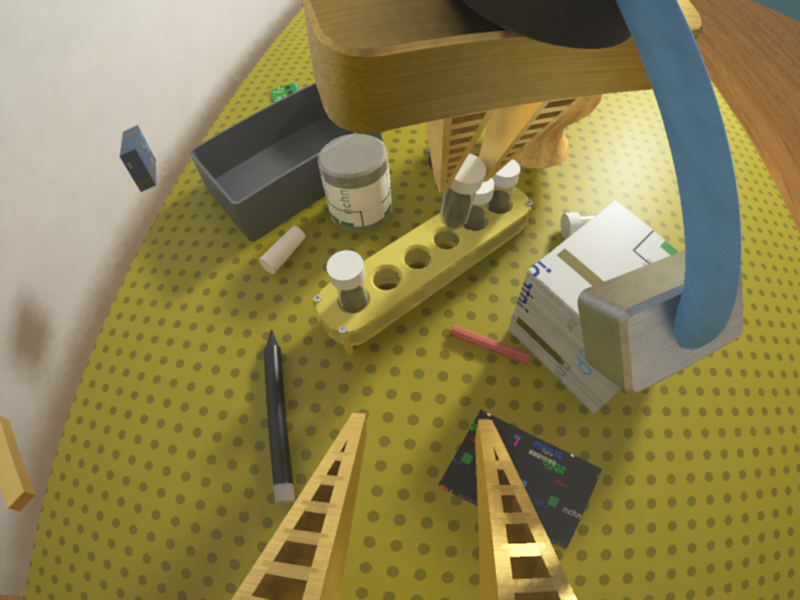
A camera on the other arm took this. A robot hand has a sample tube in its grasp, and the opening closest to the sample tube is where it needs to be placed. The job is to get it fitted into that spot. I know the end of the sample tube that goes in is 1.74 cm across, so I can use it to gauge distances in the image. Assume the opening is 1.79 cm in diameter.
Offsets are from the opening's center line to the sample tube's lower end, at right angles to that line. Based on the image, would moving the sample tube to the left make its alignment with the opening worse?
No

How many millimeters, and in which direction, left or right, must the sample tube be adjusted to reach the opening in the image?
2.2 mm, left

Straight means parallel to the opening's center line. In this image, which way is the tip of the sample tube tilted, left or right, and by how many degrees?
Left, 6 degrees

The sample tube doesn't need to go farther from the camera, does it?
Yes, it does.

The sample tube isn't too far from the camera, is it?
No, it isn't.

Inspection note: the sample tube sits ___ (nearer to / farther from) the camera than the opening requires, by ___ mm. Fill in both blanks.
Nearer to, 4.0 mm

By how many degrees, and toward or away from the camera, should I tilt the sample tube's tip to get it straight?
10 degrees, toward the camera.
